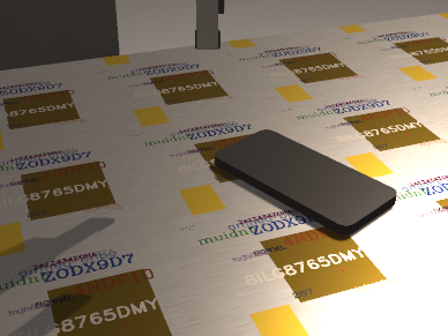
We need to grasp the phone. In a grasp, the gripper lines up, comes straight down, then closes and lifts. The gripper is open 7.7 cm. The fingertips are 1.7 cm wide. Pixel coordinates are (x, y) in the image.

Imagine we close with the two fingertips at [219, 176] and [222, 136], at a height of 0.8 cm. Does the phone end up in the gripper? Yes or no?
No
